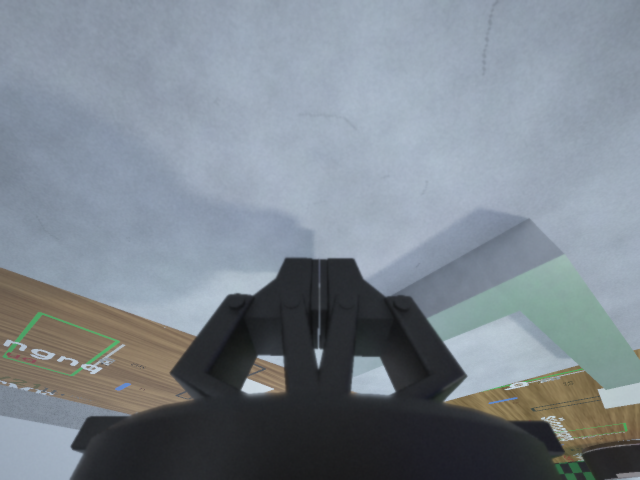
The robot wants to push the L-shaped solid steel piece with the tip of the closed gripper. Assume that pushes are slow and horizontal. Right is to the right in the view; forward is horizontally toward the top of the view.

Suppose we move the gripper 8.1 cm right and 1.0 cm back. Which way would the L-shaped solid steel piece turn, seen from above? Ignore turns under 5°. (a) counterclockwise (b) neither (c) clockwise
c
